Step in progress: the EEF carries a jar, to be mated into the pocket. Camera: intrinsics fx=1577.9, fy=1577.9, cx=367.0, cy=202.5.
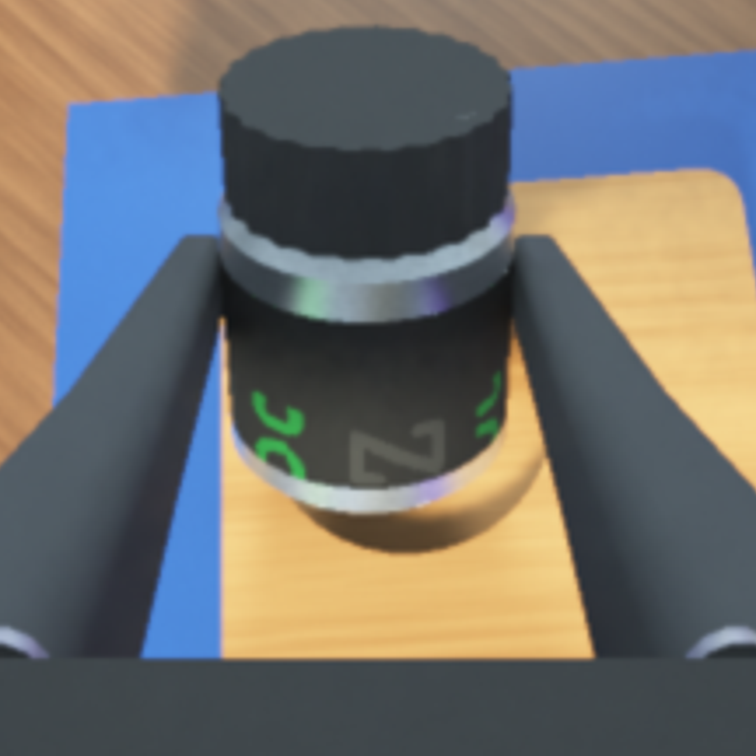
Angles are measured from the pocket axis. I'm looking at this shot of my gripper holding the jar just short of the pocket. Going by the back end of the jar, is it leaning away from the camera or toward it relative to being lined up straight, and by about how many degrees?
Away from the camera, 33.1°
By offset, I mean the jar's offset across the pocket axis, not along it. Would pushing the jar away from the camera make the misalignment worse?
No
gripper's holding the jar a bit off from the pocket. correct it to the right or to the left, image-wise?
to the right
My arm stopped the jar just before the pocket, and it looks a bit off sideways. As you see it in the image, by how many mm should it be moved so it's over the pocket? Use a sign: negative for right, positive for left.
-5.0 mm
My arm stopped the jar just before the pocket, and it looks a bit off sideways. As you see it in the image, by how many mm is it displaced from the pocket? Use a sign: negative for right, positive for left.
+5.0 mm
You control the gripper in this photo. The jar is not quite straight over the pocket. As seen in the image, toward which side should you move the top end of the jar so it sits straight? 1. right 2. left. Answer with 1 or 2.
2
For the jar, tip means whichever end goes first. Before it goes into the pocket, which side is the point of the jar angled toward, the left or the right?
It's angled toward the left.
